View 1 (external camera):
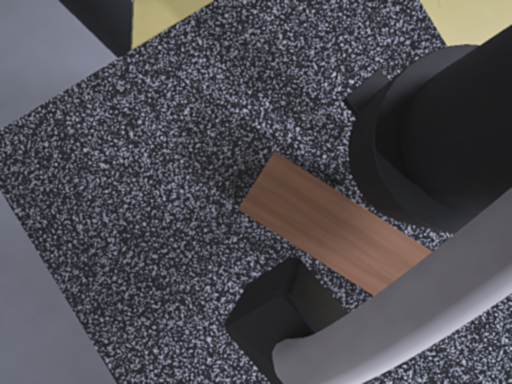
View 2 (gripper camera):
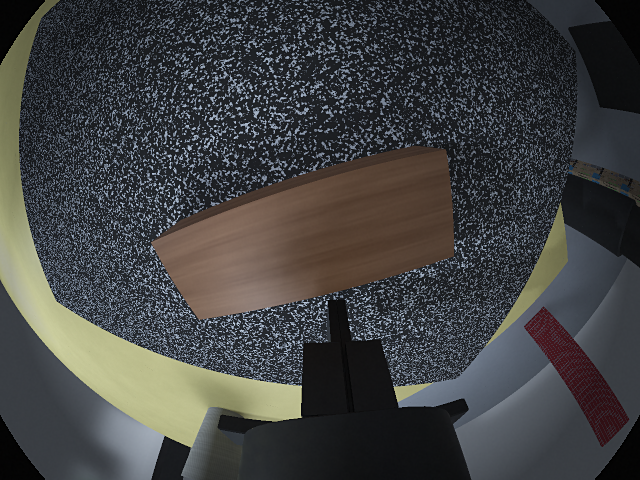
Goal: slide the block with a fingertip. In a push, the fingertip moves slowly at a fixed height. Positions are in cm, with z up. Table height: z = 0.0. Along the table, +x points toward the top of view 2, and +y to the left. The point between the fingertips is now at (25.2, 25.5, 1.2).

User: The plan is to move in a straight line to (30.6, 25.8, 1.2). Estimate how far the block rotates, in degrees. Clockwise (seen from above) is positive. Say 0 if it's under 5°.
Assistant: -26

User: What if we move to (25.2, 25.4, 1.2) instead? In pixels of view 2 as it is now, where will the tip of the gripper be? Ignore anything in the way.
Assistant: (338, 315)
